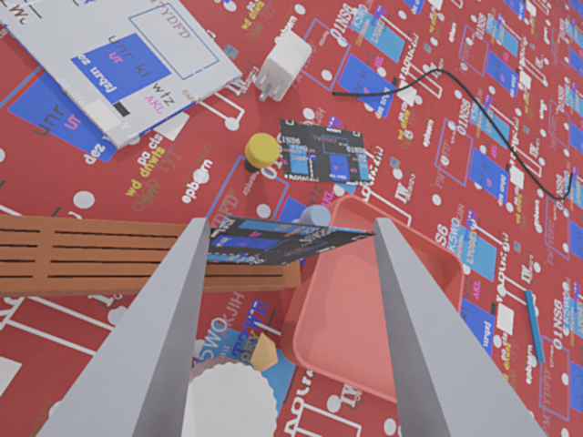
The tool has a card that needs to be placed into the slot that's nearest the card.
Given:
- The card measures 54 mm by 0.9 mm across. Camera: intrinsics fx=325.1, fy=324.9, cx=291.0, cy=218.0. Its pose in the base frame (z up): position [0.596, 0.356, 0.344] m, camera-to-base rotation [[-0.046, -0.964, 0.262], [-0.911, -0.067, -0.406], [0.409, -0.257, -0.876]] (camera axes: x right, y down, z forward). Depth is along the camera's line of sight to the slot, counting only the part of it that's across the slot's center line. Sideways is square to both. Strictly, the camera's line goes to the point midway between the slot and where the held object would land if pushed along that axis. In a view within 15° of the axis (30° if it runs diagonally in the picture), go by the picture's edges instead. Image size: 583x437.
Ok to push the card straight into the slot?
No. Twist the card 2° counterclockwise, as seen from its rear end. Then guide it straight in.
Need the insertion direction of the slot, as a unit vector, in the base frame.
[0.00, 0.00, -1.00]
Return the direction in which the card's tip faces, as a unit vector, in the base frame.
[0.00, 0.00, -1.00]
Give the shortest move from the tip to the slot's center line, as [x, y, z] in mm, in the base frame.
[-0.1, -0.1, 0.0]
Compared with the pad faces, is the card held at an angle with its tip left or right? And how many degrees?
left, 24°
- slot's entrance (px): (237, 263)
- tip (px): (239, 262)
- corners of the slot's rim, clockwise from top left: (189, 261), (280, 262), (280, 264), (189, 264)
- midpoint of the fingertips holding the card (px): (291, 223)
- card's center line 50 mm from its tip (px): (270, 245)
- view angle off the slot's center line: 17°
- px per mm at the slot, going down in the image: 1.8
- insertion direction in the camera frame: [-0.41, 0.26, 0.88]
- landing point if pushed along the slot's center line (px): (237, 263)
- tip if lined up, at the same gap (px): (239, 262)
